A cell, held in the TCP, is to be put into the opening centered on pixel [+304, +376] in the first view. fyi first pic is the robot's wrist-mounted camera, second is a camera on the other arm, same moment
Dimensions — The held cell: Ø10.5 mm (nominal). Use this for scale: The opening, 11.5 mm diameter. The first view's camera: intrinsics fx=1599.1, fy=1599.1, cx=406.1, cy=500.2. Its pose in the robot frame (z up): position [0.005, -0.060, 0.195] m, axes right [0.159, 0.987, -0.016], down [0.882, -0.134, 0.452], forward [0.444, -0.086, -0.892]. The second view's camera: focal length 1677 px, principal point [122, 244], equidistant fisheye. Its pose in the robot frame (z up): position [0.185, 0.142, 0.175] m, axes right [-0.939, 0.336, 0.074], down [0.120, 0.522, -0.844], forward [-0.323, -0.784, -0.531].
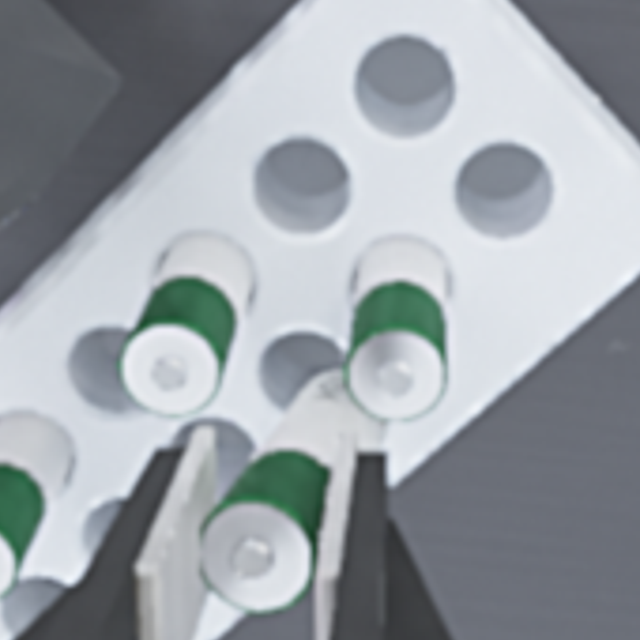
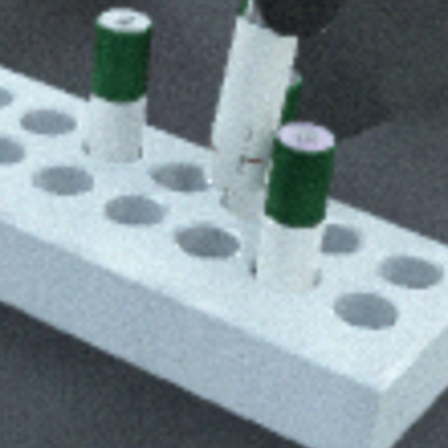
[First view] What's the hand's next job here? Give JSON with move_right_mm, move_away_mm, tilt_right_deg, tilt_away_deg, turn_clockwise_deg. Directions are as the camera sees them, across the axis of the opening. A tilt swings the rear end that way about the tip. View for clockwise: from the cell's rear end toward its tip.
{"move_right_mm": -5.2, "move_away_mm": 2.4, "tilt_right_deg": 8, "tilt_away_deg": 7, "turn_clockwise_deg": 0}
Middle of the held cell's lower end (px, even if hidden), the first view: [343, 415]
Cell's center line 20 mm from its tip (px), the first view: [309, 471]
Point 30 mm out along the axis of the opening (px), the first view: [282, 488]
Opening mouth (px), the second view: [208, 239]
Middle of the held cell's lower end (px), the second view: [233, 182]
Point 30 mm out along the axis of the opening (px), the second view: [226, 88]
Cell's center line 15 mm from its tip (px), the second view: [251, 101]
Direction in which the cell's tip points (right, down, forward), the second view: [-0.19, 0.90, 0.40]
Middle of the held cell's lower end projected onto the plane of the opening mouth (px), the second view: [223, 255]
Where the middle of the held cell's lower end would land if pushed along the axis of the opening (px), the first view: [350, 365]

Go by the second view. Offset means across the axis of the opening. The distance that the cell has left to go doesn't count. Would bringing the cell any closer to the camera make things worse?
Yes

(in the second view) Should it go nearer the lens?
No
